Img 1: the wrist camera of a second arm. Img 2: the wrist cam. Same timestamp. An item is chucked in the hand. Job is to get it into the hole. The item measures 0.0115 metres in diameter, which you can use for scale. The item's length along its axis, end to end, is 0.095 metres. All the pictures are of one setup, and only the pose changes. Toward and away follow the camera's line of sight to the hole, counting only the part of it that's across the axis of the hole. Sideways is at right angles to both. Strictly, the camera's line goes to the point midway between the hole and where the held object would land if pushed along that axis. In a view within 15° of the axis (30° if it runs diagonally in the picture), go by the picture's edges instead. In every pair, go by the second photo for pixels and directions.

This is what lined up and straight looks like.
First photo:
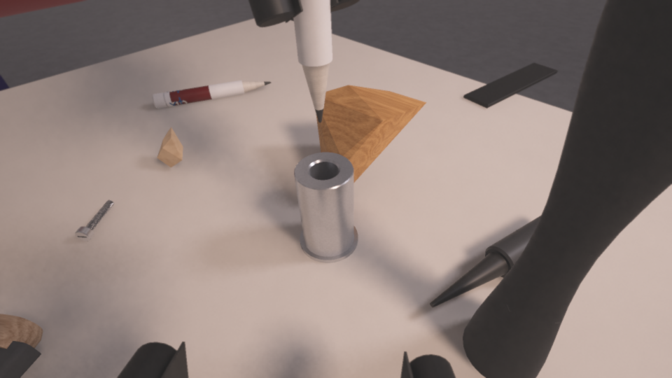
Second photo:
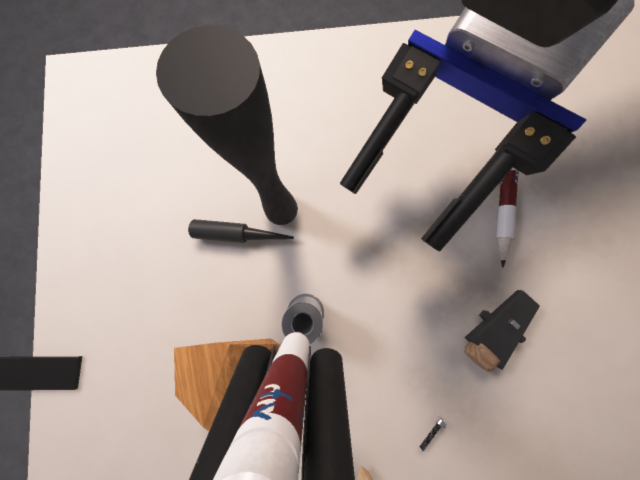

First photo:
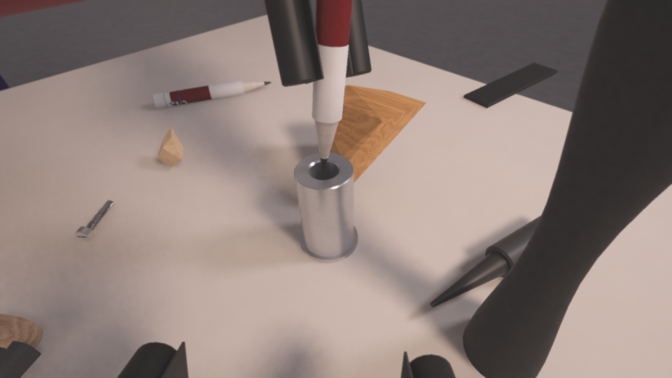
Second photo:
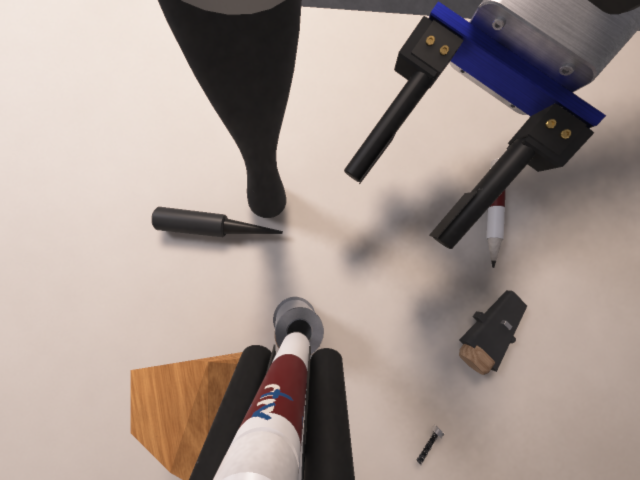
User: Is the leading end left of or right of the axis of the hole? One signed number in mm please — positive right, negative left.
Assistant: 0.1
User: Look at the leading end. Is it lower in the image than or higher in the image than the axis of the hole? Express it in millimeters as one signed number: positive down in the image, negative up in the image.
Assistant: 0.1
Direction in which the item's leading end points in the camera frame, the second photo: [-0.02, 0.15, 0.99]

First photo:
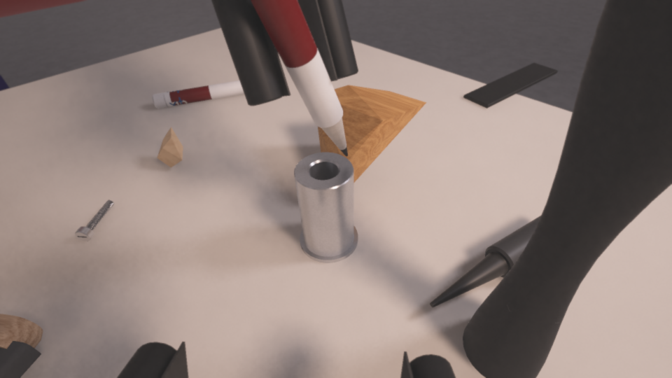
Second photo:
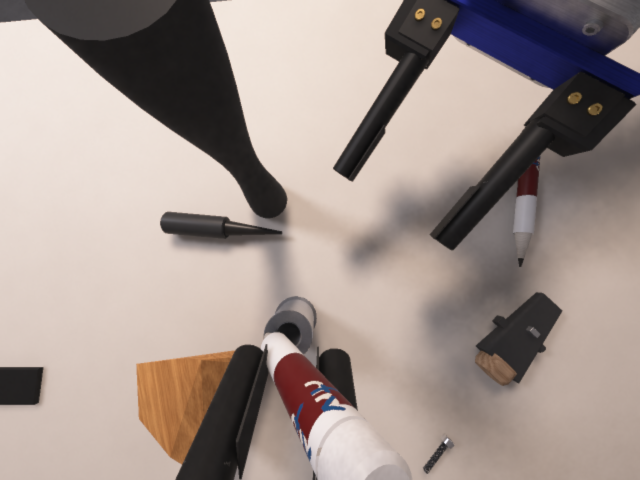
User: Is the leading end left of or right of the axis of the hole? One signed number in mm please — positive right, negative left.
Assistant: -10.2
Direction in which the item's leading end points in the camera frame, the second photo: [-0.37, 0.13, 0.92]

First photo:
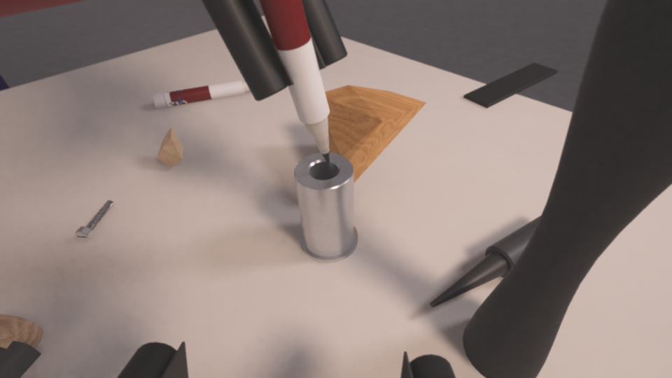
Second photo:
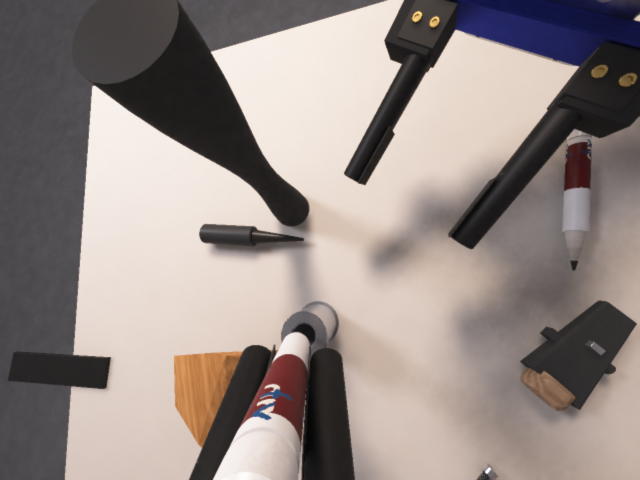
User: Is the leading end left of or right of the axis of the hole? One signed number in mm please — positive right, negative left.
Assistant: -0.8
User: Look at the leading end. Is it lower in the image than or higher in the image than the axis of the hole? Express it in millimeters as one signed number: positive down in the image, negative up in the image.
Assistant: -2.6
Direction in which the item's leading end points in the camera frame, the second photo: [-0.02, 0.15, 0.99]

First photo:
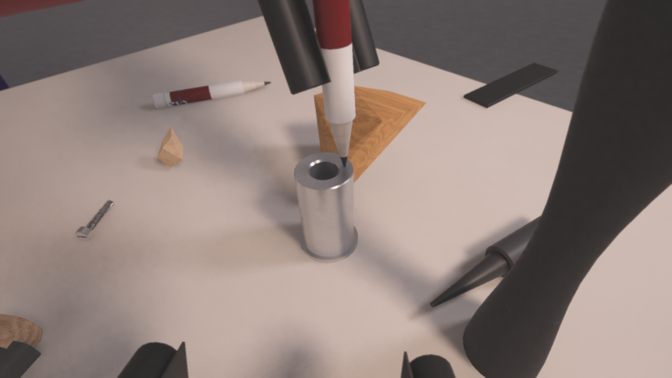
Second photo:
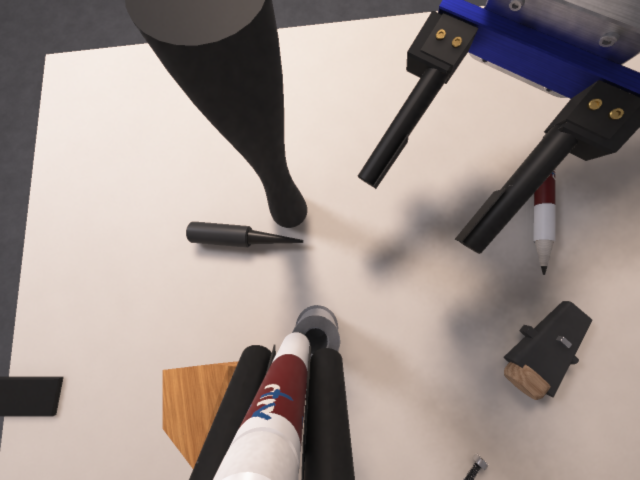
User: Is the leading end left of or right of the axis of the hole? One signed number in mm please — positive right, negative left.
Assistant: -7.9
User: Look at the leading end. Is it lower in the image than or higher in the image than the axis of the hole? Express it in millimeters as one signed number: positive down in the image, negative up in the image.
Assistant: -4.0
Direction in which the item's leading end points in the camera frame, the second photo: [-0.02, 0.15, 0.99]

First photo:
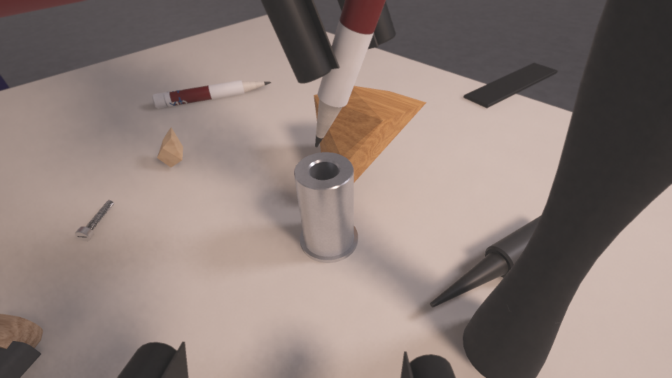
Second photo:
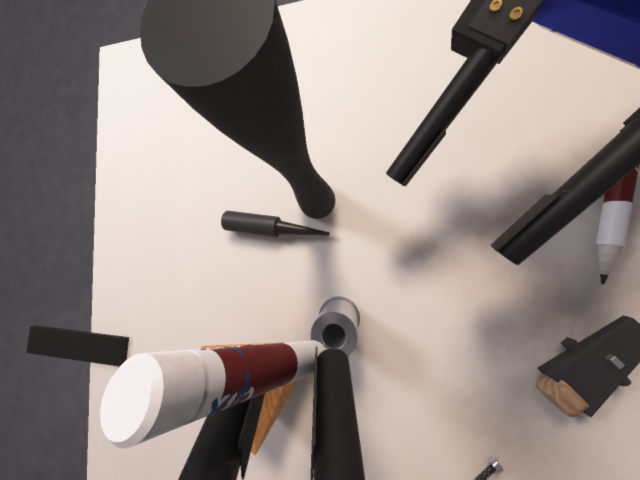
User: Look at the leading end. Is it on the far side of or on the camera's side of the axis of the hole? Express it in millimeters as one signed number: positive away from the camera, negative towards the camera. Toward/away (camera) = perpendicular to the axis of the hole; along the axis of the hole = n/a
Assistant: 4.6
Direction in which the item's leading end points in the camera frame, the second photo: [0.34, 0.34, 0.87]
